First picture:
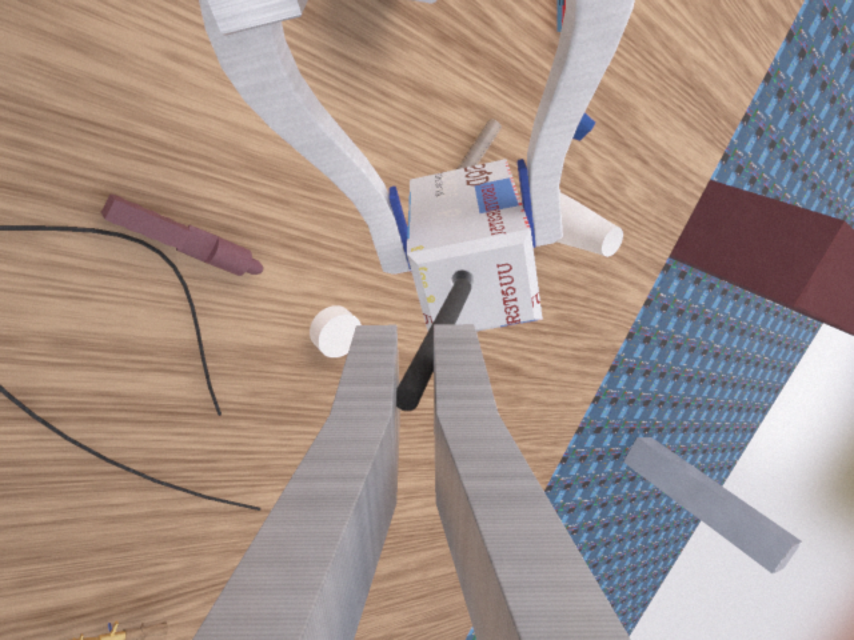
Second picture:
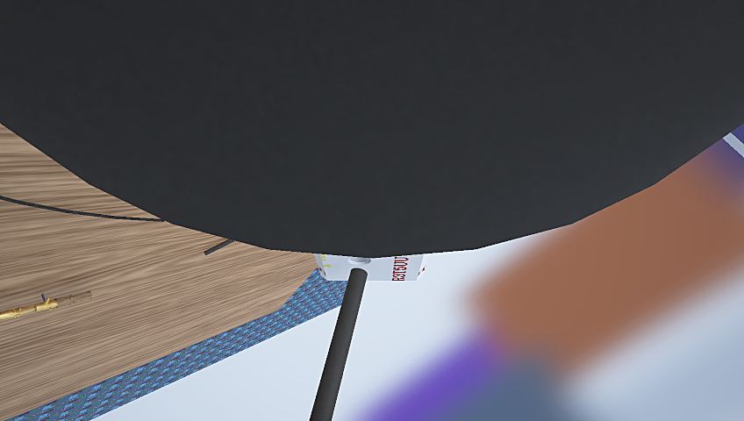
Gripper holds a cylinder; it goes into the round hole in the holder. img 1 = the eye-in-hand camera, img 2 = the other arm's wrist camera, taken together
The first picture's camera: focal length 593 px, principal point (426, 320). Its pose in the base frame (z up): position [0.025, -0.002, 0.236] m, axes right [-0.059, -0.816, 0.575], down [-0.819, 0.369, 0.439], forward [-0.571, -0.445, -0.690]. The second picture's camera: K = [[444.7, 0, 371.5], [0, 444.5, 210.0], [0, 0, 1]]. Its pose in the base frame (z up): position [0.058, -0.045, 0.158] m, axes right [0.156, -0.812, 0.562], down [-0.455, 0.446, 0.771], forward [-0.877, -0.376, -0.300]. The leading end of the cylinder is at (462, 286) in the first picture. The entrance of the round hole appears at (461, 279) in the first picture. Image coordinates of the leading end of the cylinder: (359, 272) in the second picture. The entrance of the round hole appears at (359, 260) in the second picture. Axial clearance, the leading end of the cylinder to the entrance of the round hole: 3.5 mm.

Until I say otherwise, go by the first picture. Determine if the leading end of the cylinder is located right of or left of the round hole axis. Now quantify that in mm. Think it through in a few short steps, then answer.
Leading end at (462, 286), round hole at (461, 279)
Gap along the axis ≈ 3.5 mm
Pushed straight in, it lands at (461, 279)
Its miss has a component of 0.1 px left
Scale that way ≈ 3.84 px/mm
Offset = 0.1 / 3.84 = 0.0 mm
Answer: 0.0 mm
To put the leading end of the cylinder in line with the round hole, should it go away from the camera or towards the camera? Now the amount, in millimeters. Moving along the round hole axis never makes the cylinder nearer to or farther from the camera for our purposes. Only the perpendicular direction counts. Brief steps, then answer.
The first picture: leading end at (462, 286), round hole at (461, 279)
The second picture: leading end at (359, 272), round hole at (359, 260)
Let g be the gap along the axis, d the offset away from the first picture's camera, and s the offset to the right in the first picture
s ≈ 0.0 mm
In the first picture it looks 1.8 mm out along the axis: 0.51 g + 0.86 d = 1.8
In the second picture it looks 3.3 mm out along the axis: 0.93 g + 0.36 d + 0.02 s = 3.3
Solving: g = 3.6 mm, d = 0.0 mm
Answer: 0.0 mm
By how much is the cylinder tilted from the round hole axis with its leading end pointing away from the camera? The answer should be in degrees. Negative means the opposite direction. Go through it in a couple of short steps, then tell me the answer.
Leading end at (462, 286)
50 mm back along its center line: (412, 386)
If it were straight, that would be at (477, 426)
The difference has a component of 38.2 px towards the camera
At about 4.04 px/mm, that's 38.2 / 4.04 = 9.5 mm
Its rear end leans asin(9.5 / 50) = 11° that way, so its leading end points away from the camera
Answer: 11
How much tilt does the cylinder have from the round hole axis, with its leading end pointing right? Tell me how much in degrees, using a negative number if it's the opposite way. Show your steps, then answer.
Leading end at (462, 286)
50 mm back along its center line: (412, 386)
If it were straight, that would be at (477, 426)
The difference has a component of 59.6 px left
At about 5.43 px/mm, that's 59.6 / 5.43 = 11.0 mm
Its rear end leans asin(11.0 / 50) = 13° that way, so its leading end points right
Answer: 13
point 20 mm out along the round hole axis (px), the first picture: (466, 323)
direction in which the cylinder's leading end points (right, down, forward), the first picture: [0.23, -0.41, 0.88]
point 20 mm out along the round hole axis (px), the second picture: (358, 335)
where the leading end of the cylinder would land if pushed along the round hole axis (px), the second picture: (359, 260)
